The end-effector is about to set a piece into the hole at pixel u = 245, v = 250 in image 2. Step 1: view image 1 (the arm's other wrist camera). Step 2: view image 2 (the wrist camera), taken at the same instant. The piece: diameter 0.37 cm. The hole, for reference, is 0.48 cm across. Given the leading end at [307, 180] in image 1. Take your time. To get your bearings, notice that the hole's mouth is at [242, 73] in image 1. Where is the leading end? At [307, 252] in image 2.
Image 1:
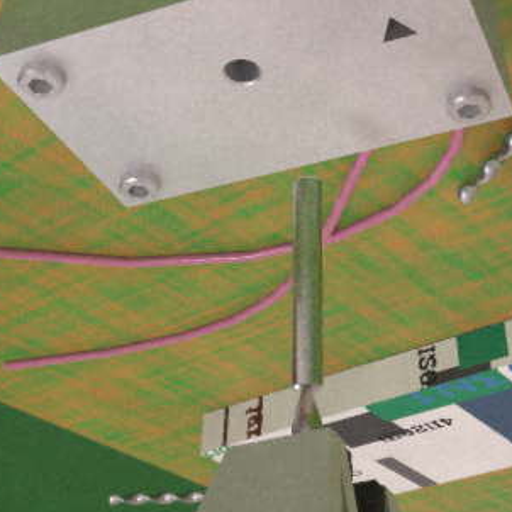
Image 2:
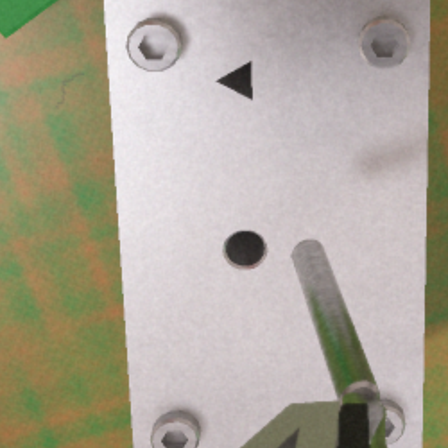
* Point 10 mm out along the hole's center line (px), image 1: [237, 131]
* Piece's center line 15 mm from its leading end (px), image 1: [307, 295]
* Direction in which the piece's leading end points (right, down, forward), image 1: [-0.01, -0.85, 0.52]
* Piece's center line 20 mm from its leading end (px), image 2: [345, 359]
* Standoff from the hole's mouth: 14 mm
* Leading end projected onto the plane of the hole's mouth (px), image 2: [309, 200]
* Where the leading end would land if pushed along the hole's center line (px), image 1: [308, 96]
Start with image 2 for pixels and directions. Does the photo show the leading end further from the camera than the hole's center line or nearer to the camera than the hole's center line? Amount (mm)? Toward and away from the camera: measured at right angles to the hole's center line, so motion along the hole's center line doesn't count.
7 mm nearer
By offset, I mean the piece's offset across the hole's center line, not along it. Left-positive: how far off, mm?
-7 mm
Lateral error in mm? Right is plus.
7 mm
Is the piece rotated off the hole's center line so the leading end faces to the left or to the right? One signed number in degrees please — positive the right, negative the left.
-11
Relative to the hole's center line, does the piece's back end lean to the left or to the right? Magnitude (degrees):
11° right
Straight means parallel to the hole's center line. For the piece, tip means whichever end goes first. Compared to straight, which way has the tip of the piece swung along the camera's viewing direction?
Toward the camera
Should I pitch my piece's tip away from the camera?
Yes.
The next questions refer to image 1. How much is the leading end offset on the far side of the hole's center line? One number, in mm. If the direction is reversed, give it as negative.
4
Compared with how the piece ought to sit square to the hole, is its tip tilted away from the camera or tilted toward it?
Toward it
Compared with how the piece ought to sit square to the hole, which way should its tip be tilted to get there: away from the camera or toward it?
Away from the camera
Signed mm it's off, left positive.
-9 mm
